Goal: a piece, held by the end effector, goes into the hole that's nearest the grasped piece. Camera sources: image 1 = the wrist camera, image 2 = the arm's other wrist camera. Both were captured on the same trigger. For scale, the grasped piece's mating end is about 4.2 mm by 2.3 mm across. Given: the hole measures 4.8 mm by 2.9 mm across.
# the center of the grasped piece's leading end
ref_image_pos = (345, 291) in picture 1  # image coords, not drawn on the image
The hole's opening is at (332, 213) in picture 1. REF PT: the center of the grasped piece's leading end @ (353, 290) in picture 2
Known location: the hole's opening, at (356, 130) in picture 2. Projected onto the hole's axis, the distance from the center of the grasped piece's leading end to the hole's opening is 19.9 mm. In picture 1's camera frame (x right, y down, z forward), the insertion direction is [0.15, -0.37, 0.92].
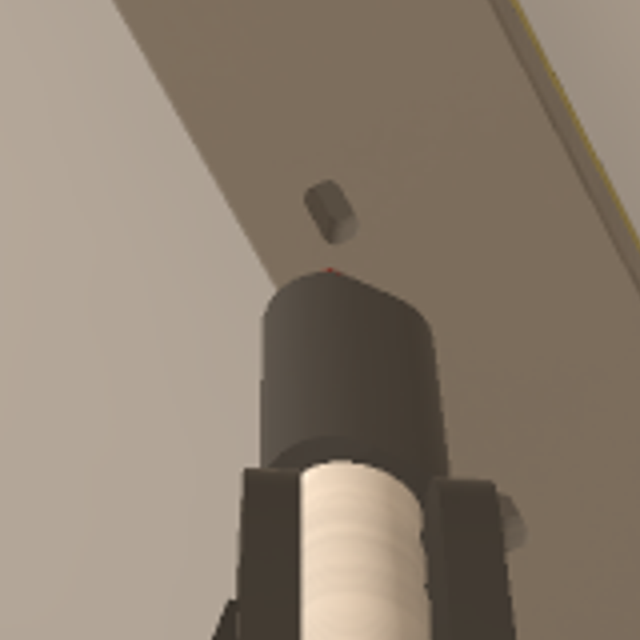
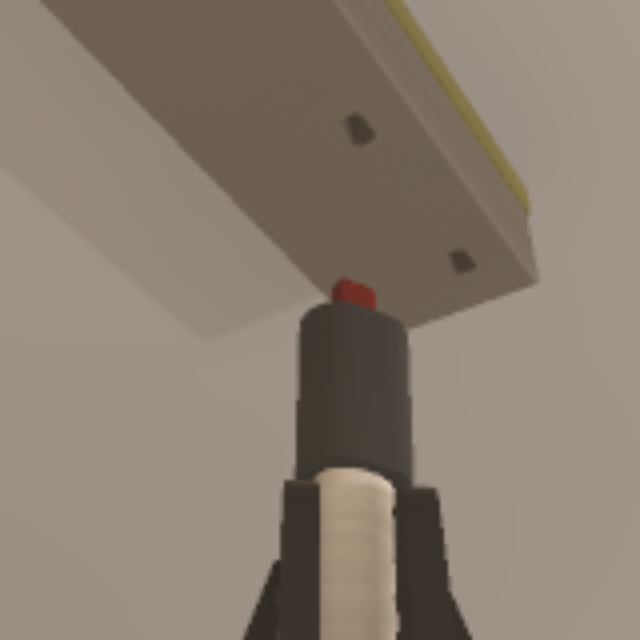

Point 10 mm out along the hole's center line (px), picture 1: (322, 258)
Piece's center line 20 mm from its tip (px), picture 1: (354, 463)
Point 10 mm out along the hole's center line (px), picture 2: (365, 203)
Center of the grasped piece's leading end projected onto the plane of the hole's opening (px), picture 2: (337, 139)
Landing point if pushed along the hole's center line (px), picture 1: (360, 197)

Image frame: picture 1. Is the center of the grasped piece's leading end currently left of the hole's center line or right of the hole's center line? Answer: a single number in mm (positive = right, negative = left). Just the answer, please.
1.8

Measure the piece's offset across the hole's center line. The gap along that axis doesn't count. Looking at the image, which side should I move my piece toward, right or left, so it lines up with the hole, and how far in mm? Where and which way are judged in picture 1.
Left, 1.8 mm

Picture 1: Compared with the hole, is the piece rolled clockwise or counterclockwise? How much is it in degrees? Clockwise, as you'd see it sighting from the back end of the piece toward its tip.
34° counterclockwise

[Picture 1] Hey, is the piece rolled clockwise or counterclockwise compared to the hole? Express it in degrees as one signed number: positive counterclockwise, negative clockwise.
34

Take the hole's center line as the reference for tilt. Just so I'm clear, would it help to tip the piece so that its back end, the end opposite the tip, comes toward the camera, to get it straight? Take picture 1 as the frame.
Yes

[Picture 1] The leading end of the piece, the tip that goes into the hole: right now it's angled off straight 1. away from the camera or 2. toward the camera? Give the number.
2

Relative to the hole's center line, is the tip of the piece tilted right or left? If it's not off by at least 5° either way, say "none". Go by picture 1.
Left

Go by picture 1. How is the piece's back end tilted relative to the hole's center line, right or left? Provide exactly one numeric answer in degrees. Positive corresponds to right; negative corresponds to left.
6

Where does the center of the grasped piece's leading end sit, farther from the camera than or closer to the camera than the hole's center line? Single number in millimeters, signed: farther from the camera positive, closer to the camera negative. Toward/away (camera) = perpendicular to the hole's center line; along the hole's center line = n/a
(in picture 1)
-1.5

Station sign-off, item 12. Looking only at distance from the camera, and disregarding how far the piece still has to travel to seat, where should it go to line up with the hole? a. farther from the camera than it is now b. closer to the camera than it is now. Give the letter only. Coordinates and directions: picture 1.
a

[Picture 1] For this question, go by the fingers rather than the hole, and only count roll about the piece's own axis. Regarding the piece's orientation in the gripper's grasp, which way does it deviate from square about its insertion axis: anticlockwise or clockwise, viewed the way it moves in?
Clockwise

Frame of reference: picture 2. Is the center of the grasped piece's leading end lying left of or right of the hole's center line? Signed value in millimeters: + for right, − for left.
-2.1
